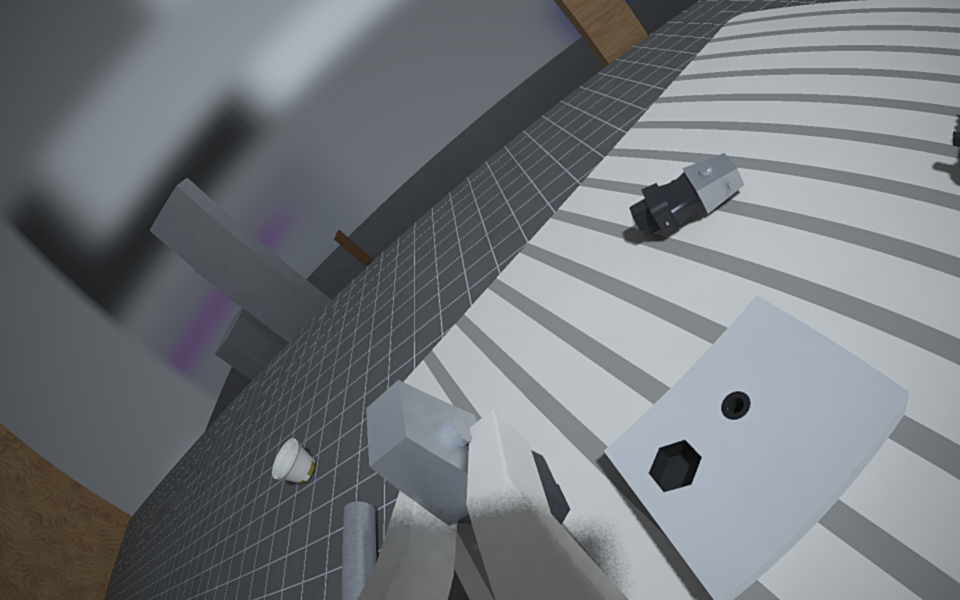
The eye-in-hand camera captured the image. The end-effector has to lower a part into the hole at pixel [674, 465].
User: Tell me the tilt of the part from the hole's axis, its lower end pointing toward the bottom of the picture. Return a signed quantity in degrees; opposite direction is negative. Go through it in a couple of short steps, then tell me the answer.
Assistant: Lower end at x=544, y=512
50 mm back along its center line: x=421, y=444
If it were straight, that would be at x=421, y=445
The difference has a component of 0.3 px toward the top of the picture
At about 3.75 px/mm, that's 0.3 / 3.75 = 0.1 mm
Its tail end leans asin(0.1 / 50) = 0° that way
So: 0
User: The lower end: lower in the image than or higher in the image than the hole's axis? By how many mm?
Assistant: 11.6 mm lower
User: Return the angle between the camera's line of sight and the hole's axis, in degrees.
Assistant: 28
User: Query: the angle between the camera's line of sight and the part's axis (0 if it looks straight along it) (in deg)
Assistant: 38
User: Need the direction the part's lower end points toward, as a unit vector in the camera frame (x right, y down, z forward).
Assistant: [0.64, 0.60, 0.49]
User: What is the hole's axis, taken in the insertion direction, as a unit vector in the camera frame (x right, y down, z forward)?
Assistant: [0.64, 0.60, 0.49]
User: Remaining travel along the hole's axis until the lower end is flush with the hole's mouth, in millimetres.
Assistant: 26.4 mm
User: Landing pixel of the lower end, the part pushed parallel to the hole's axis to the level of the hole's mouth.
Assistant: x=587, y=532
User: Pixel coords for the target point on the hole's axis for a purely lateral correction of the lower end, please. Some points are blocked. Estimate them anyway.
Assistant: x=644, y=434
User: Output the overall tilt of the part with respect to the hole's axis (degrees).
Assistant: 0
